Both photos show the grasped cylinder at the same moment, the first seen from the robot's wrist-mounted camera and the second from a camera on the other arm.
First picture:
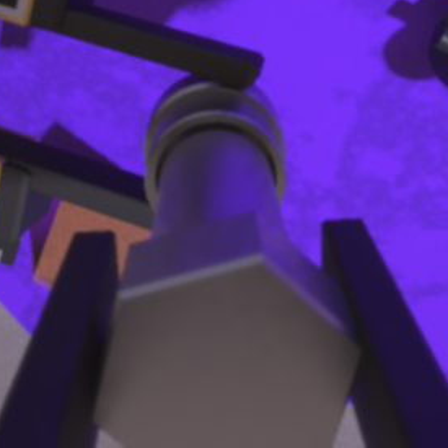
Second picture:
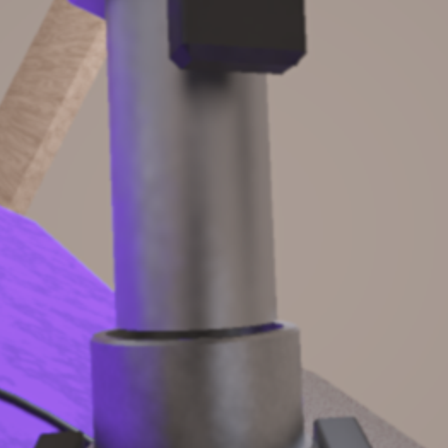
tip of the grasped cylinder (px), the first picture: (216, 183)
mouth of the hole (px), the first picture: (215, 180)
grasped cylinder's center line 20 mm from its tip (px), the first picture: (219, 243)
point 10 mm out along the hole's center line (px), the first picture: (217, 206)
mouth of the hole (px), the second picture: (195, 328)
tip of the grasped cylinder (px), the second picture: (196, 321)
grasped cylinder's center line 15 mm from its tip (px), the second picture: (191, 190)
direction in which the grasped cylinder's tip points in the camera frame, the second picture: [0.04, 1.00, -0.05]
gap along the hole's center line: 0.0008 m
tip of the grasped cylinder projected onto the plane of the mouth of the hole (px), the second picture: (197, 328)
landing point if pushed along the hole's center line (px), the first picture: (216, 181)
